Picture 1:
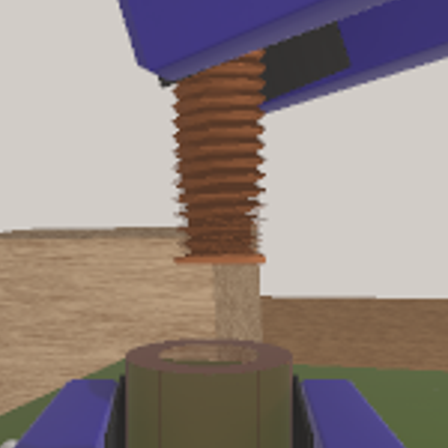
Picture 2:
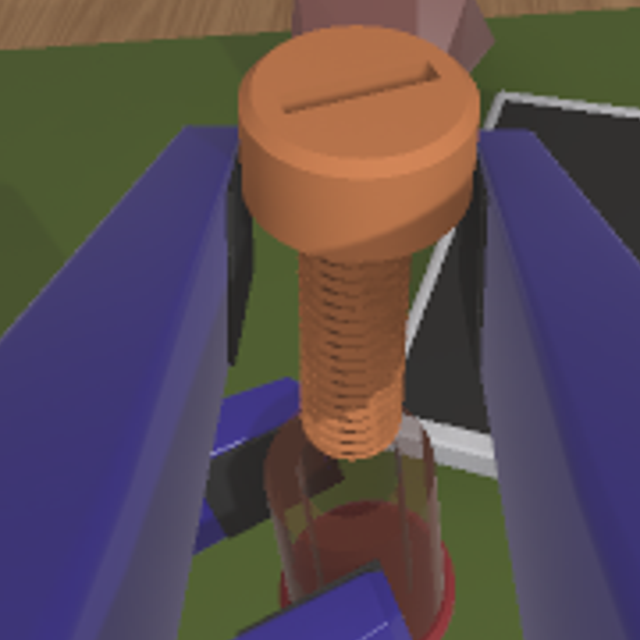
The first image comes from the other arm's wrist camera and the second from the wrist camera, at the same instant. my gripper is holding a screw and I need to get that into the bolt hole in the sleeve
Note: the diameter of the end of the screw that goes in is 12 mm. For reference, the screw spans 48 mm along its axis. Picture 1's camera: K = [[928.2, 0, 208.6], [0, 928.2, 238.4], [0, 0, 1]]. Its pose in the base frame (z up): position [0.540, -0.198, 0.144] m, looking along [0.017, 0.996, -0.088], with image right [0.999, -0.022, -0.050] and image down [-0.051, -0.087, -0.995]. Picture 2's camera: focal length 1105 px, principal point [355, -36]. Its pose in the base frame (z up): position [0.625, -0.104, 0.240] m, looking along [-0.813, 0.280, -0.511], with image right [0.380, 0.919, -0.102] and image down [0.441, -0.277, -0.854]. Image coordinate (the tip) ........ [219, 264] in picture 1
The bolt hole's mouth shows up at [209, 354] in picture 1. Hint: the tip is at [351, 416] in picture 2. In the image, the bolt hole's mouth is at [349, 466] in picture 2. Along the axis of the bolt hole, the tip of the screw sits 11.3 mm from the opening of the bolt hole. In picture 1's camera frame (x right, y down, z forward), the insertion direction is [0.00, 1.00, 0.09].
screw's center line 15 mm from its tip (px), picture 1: [219, 144]
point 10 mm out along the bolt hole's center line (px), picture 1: [209, 275]
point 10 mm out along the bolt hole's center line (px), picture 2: [342, 416]
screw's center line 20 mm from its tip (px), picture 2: [354, 294]
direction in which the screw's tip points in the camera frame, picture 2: [-0.02, 0.86, 0.51]
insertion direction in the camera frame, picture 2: [0.08, 0.83, 0.55]
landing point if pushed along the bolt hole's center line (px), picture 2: [359, 473]
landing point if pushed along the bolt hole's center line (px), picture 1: [219, 353]
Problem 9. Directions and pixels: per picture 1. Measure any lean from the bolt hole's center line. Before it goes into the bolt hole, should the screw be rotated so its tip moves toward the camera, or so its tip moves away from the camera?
It should be rotated so its tip moves away from the camera.
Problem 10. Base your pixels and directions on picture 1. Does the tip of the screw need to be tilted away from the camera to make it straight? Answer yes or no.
yes
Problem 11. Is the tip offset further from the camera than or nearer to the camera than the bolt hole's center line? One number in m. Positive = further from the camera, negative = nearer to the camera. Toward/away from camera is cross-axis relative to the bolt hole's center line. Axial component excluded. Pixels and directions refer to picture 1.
0.0007
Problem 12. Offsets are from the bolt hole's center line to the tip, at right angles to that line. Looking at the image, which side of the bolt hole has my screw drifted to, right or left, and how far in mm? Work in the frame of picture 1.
Right, 1.4 mm
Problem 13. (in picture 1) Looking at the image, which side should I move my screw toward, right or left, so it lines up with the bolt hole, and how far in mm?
Left, 1.4 mm
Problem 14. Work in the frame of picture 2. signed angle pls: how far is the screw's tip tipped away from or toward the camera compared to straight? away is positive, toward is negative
-2°
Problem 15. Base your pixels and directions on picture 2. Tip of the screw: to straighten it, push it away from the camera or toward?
Away
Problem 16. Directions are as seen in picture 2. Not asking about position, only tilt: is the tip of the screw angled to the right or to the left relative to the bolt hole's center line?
left
